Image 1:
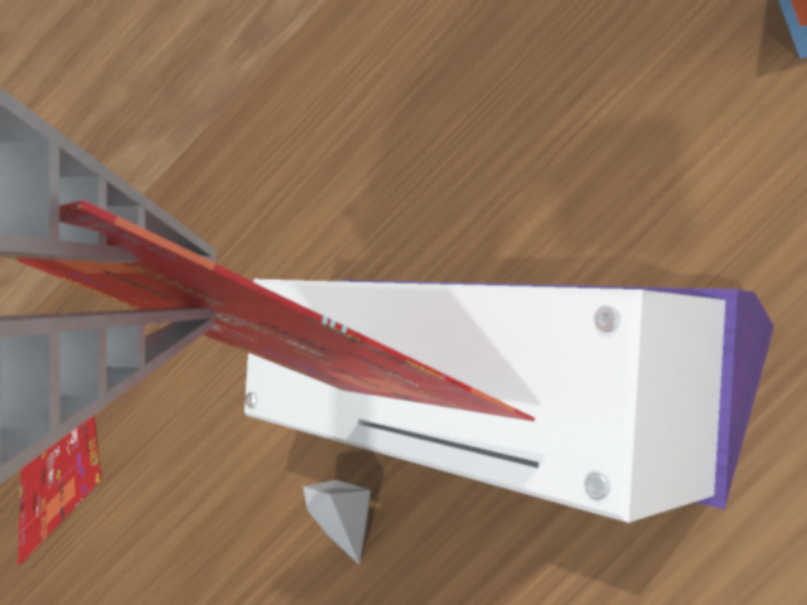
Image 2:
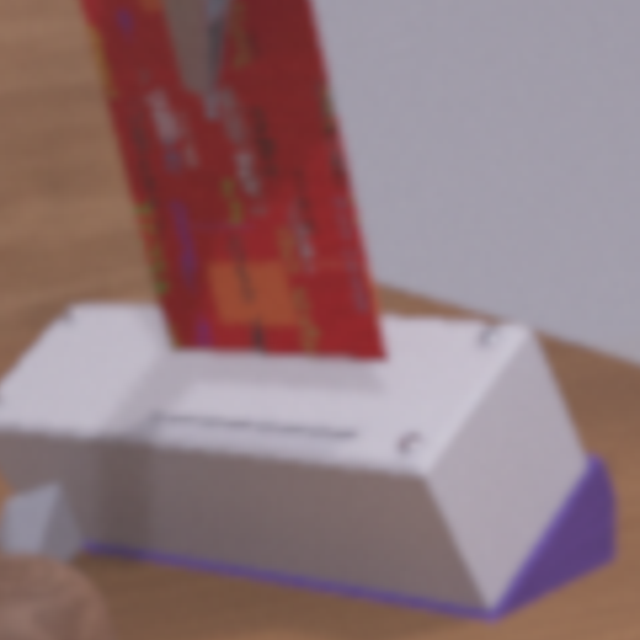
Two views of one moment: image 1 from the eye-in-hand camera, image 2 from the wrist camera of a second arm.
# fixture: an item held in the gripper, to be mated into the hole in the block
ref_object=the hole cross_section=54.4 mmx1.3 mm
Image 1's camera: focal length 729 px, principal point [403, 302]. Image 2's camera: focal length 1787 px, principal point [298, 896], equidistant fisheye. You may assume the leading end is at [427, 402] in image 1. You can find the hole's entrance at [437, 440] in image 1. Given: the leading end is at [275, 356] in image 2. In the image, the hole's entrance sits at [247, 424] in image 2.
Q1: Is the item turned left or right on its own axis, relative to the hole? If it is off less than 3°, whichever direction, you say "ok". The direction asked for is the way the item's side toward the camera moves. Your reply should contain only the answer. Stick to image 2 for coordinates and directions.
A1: ok
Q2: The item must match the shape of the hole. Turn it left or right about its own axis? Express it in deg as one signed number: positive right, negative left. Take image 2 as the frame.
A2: -1
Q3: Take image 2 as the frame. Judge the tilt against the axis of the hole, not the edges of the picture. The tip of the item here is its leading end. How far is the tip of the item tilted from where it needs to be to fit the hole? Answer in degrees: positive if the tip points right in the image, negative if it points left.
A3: -15°
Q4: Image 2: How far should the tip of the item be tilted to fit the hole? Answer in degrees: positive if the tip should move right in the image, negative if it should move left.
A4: +15°
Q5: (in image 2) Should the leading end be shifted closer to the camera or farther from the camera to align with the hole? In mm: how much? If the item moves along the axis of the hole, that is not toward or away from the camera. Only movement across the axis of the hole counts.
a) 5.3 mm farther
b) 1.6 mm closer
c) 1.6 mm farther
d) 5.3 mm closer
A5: b
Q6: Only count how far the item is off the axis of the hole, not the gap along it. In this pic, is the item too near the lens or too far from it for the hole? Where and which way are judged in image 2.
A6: Too far
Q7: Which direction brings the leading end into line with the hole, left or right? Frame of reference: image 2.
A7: Left
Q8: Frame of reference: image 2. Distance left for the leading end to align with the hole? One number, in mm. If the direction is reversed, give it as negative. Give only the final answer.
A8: 11.0
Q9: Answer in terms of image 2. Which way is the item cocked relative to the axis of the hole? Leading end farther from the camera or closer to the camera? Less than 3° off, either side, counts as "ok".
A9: Closer
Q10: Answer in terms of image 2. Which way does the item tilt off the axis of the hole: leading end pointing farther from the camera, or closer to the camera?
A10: Closer
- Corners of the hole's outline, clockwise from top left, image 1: [360, 419], [534, 460], [534, 467], [360, 424]
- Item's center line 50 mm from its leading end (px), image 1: [228, 317]
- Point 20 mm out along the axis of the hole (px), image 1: [369, 448]
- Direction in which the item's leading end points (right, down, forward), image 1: [0.66, 0.36, 0.66]
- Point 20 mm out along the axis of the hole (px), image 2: [203, 347]
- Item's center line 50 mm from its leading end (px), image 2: [215, 106]
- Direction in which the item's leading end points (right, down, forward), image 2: [0.21, 0.79, 0.58]
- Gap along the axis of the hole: 9.7 mm
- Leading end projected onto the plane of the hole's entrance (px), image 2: [295, 393]
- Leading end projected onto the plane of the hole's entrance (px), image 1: [458, 400]
